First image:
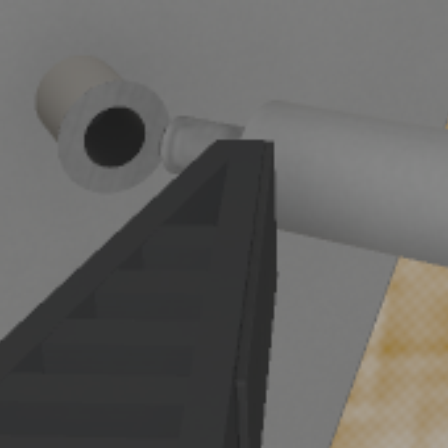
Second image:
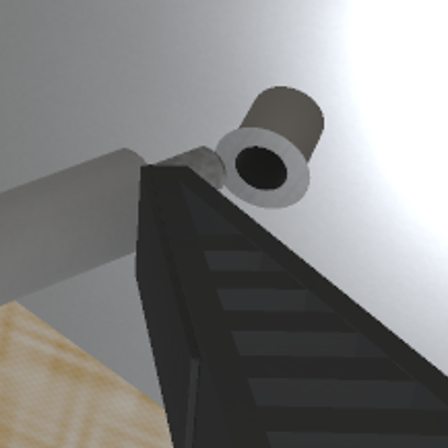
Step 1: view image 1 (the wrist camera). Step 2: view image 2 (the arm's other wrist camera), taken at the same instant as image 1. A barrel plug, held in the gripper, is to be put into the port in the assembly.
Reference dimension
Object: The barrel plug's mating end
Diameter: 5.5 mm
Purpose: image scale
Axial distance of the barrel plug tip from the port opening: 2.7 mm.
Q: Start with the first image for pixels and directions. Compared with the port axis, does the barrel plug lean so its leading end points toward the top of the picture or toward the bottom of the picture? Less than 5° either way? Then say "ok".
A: ok

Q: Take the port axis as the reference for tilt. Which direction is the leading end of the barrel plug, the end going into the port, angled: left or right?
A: left
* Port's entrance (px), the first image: [114, 137]
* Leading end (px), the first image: [171, 143]
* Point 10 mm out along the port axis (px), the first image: [149, 175]
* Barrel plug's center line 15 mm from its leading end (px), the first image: [305, 169]
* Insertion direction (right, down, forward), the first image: [-0.41, -0.20, 0.89]
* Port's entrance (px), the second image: [261, 168]
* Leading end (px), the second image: [215, 166]
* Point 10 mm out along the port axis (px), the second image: [236, 216]
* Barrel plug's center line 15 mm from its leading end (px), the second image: [109, 206]
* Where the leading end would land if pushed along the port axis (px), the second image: [222, 153]
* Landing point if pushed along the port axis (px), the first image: [161, 133]
